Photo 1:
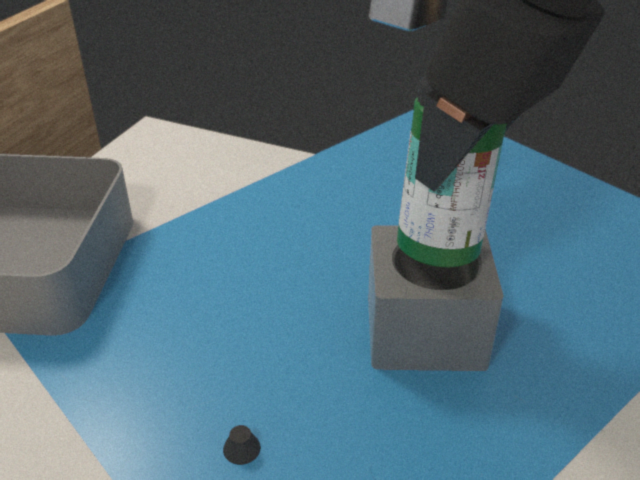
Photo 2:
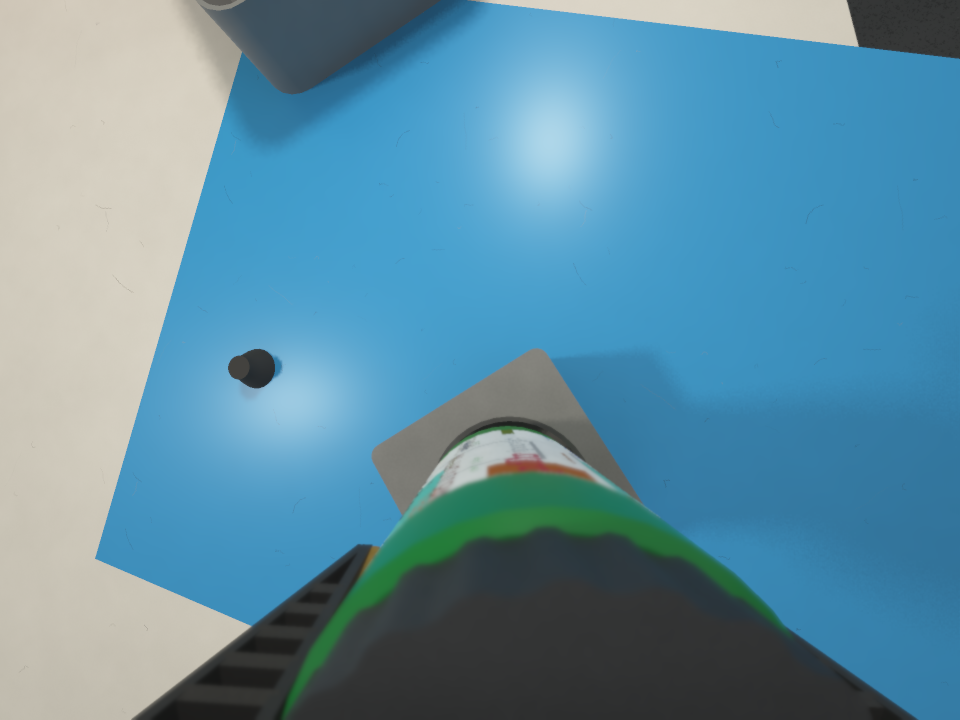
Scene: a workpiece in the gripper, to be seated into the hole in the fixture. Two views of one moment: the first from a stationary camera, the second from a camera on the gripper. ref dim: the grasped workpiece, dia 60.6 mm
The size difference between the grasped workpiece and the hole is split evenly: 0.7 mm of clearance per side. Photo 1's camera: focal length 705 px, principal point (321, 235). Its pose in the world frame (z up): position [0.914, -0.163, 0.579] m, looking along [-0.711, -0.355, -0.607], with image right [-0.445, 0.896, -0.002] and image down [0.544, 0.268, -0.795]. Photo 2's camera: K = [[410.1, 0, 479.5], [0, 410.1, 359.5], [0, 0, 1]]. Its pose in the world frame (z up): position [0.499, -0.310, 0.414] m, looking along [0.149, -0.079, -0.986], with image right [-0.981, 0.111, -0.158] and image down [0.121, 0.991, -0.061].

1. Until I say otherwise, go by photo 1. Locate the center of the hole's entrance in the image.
(436, 260)

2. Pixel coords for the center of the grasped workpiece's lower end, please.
(438, 245)

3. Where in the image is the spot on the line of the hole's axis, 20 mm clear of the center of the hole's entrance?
(439, 238)

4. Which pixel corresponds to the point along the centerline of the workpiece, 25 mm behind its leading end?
(443, 215)

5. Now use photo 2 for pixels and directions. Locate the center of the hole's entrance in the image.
(511, 500)

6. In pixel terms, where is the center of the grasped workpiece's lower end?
(508, 510)

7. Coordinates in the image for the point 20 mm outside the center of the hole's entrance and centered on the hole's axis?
(506, 516)

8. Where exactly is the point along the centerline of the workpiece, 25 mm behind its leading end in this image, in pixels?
(512, 534)

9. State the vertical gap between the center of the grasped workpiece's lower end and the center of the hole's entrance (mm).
13.2

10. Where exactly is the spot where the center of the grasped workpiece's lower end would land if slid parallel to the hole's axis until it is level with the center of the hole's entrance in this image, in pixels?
(511, 500)

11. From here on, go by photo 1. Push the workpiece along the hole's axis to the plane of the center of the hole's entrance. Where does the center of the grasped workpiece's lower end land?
(436, 260)

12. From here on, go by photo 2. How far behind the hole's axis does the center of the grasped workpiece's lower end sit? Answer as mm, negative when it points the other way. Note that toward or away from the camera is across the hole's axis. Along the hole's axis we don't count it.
-0.3

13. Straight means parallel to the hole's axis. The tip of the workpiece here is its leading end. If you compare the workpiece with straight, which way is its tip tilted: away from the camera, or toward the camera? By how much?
Away from the camera, 3 degrees

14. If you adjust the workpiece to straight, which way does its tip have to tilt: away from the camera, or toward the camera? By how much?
Toward the camera, 3 degrees
